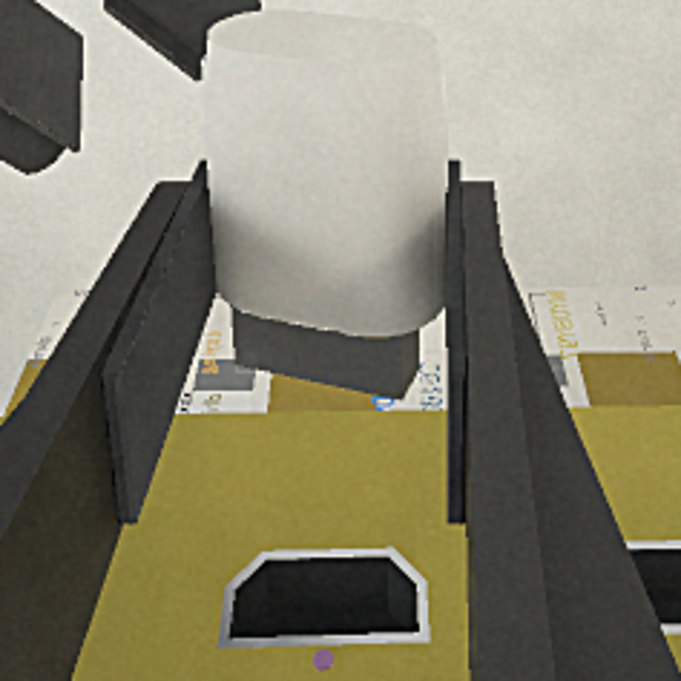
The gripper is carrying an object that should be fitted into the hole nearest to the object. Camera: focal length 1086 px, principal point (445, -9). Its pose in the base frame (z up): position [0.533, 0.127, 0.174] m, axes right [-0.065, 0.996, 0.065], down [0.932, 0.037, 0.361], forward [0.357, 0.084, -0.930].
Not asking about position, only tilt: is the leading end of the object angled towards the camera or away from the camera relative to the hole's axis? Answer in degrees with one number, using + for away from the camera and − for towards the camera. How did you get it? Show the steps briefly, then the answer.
Leading end at (333, 358)
30 mm back along its center line: (323, 100)
If it were straight, that would be at (334, 107)
The difference has a component of 7.6 px away from the camera
At about 4.7 px/mm, that's 7.6 / 4.7 = 1.6 mm
Its rear end leans asin(1.6 / 30) = 3° that way, so its leading end points towards the camera
=> -3
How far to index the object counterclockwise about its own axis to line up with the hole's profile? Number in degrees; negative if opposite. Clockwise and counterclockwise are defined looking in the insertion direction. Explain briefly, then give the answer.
Across its leading end, its midline runs from (254, 342) to (417, 376)
Matched to the hole, that would run from (244, 362) to (421, 355)
So it's rolled about 21° clockwise
=> 21
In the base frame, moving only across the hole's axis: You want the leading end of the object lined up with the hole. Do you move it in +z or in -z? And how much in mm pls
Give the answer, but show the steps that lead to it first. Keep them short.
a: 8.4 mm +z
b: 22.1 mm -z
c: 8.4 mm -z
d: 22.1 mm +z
Move right ≈ -0.8 mm, along [-0.03, 1.00, -0.03]
Move away from the camera ≈ -8.4 mm, along [0.00, -0.03, -1.00]
z: -0.8 × -0.03 + -8.4 × -1.0 = 8.4 mm
=> a
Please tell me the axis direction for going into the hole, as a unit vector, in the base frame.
[1.00, 0.03, 0.00]
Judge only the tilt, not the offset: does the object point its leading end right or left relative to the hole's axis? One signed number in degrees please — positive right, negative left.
2
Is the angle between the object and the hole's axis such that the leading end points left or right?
right
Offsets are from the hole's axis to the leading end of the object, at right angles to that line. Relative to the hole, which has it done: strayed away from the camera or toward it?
away
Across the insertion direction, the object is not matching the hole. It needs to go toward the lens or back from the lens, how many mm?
Toward the lens, 8.4 mm.
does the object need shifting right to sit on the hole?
no
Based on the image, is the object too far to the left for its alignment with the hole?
No
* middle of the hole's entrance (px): (326, 595)
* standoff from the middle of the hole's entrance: 24.3 mm
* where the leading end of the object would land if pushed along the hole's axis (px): (333, 530)
